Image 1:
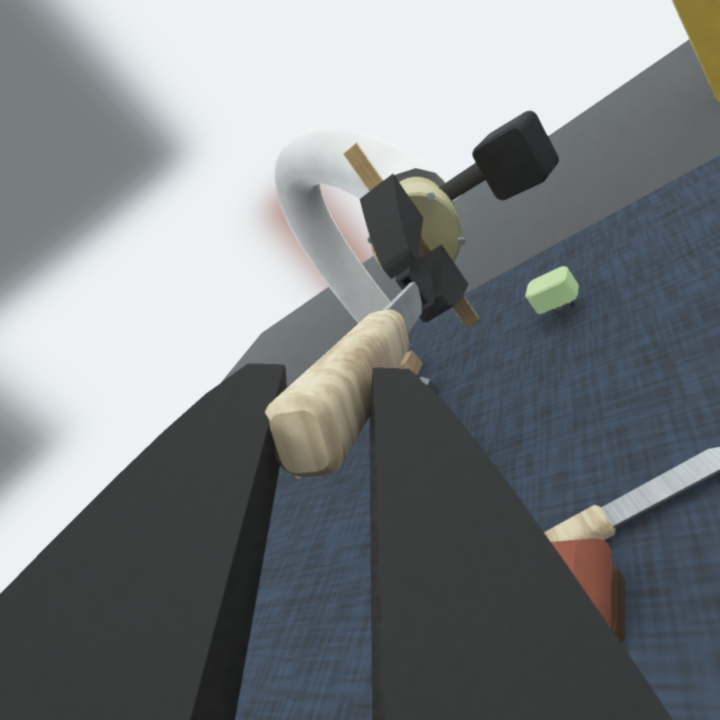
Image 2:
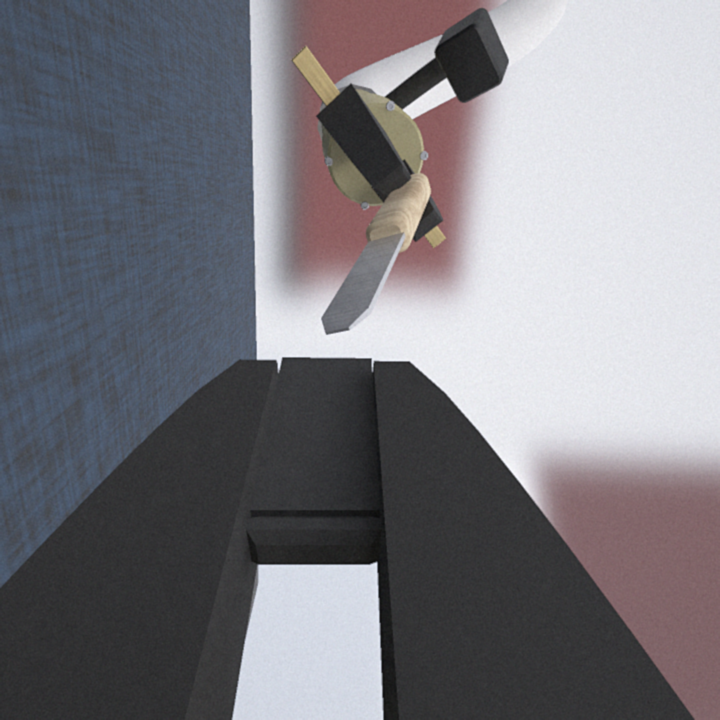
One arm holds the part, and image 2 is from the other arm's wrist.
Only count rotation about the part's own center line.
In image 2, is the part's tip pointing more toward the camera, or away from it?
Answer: toward
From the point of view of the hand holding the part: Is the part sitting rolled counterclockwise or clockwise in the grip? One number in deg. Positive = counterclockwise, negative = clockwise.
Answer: 17
